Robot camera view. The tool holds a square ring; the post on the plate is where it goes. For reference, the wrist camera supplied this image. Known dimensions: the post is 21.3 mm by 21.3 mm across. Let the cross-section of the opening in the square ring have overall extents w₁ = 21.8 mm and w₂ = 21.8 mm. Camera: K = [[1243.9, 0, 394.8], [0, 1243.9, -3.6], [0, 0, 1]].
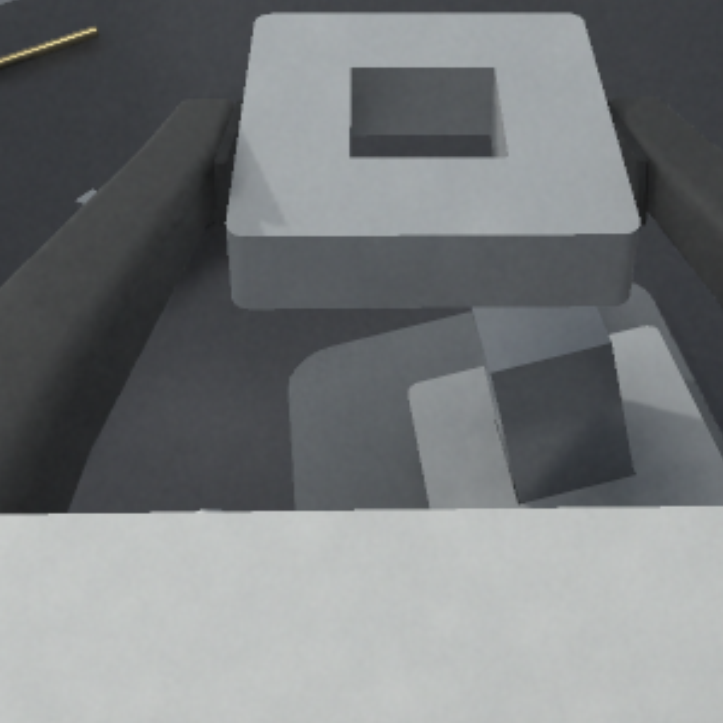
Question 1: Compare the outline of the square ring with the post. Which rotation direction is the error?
Clockwise

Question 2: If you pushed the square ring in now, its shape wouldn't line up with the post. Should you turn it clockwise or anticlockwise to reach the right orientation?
Turn it anticlockwise.

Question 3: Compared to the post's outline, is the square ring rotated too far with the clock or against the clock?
with

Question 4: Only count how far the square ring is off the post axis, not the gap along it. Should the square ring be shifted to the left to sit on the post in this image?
No

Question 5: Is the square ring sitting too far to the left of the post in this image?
Yes

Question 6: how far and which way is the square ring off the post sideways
13.3 mm left

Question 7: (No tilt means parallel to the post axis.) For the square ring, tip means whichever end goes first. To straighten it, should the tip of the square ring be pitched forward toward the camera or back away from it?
The tip should be pitched forward toward the camera.

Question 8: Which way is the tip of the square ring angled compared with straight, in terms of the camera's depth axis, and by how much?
Away from the camera, 8°

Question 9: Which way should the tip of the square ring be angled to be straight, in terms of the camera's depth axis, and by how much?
Toward the camera, 8°

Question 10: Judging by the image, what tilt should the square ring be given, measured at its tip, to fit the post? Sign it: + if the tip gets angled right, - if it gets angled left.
12°

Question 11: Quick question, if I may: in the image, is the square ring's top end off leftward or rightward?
It is off 12° rightward.

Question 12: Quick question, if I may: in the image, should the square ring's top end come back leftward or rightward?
It should come back 12° leftward.

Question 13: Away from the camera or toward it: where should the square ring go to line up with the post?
Away from it

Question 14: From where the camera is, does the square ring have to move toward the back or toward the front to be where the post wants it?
back

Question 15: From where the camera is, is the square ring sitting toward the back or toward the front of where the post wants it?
front
